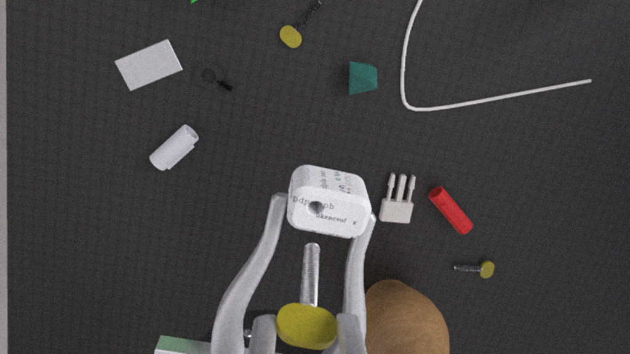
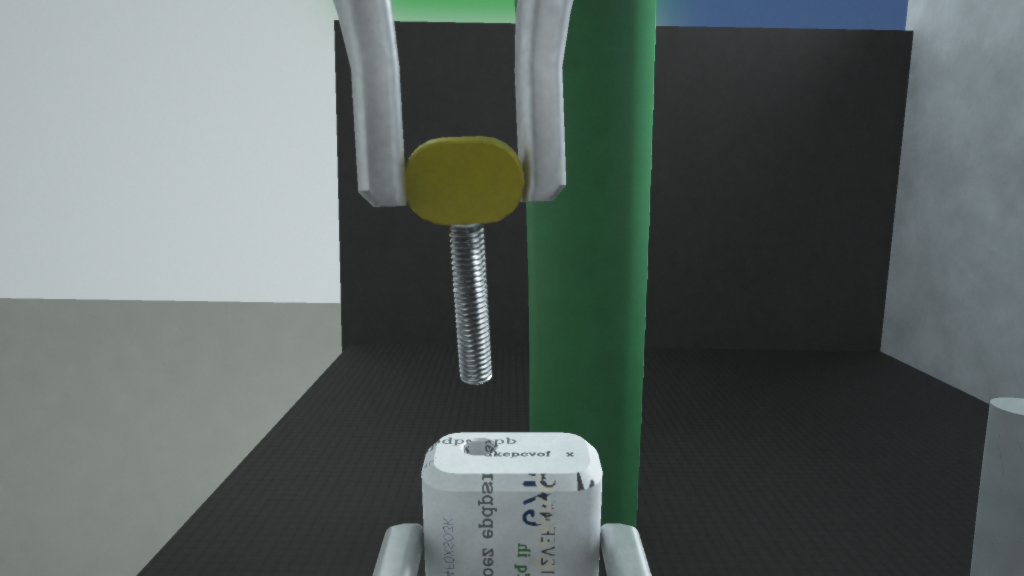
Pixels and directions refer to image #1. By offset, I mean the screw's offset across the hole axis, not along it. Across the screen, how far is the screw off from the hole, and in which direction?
1.7 mm to the left

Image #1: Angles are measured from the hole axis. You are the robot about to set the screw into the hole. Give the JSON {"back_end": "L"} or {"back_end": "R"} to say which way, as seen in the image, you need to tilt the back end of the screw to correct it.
{"back_end": "R"}

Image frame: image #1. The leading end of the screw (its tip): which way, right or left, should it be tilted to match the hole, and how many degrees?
Left, 4°

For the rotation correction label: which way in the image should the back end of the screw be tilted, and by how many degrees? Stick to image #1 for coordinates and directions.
Right, 4°

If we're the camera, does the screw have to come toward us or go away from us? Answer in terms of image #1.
toward us

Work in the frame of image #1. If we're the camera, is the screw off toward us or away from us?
away from us

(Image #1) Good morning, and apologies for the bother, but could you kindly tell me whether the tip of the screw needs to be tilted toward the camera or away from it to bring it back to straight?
Away

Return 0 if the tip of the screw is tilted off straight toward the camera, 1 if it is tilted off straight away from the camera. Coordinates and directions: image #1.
0

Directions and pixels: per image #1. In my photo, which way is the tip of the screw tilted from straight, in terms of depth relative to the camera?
Toward the camera
